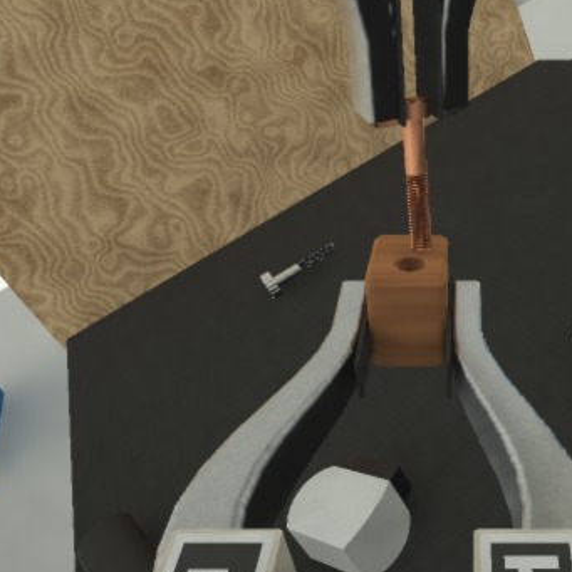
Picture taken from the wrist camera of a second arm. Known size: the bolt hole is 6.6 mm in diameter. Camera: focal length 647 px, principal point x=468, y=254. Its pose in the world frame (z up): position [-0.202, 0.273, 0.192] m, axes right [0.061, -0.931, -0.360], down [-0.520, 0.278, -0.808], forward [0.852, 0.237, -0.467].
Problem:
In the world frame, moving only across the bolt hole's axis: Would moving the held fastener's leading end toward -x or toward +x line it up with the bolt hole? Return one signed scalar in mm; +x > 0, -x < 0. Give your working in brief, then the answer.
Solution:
Move to the right ≈ -2.8 mm, along [0.15, -0.92, -0.36]
Move away from the viewer ≈ -5.1 mm, along [0.99, 0.14, 0.06]
x: -2.8 × 0.15 + -5.1 × 0.99 = -5.5 mm
Answer: -5.5
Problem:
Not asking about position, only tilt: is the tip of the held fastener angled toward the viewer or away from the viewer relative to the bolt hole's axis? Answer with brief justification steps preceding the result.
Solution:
If it were straight, the held fastener would be seen about 59° from end-on
It's seen about 70° from end-on
Its back end leans 70 - 59 = 11° away from the viewer, so its tip points toward the viewer
Answer: toward
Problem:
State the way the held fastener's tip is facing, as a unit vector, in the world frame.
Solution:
[-0.19, 0.31, -0.93]
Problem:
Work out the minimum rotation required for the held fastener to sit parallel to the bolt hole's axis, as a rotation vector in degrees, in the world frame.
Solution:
[3, -10, -4]
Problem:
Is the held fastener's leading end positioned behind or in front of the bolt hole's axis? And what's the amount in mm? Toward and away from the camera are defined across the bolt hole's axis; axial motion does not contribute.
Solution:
behind, 5.1 mm
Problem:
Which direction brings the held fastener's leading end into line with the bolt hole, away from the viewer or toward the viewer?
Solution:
toward
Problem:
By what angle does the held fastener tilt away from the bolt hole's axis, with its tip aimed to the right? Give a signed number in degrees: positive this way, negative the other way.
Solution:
1
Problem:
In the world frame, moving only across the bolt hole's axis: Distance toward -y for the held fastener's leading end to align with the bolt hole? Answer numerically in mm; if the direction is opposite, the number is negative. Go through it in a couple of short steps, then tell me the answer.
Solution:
Move to the right ≈ -2.8 mm, along [0.15, -0.92, -0.36]
Move away from the viewer ≈ -5.1 mm, along [0.99, 0.14, 0.06]
y: -2.8 × -0.92 + -5.1 × 0.14 = 1.9 mm
Answer: -1.9
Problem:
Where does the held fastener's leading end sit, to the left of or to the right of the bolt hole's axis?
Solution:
right
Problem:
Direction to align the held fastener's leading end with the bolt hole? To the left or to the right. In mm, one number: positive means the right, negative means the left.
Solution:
-2.8
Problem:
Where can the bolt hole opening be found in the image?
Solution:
x=410, y=262
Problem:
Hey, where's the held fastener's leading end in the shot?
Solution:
x=421, y=248
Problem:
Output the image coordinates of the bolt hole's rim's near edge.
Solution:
x=410, y=269
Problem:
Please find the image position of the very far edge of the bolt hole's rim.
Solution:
x=410, y=254
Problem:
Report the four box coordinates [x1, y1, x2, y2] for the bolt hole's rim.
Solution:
[396, 254, 424, 269]
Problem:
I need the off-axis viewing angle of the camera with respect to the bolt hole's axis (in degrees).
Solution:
58°
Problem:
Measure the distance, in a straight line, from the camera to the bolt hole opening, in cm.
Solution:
14.9 cm
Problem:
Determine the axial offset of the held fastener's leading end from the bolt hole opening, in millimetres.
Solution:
0.6 mm
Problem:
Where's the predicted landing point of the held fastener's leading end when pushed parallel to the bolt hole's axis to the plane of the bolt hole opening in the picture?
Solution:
x=421, y=250
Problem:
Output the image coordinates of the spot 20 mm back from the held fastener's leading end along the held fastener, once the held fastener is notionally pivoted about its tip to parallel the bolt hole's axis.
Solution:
x=418, y=169
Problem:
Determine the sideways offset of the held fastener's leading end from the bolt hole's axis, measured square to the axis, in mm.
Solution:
5.8 mm
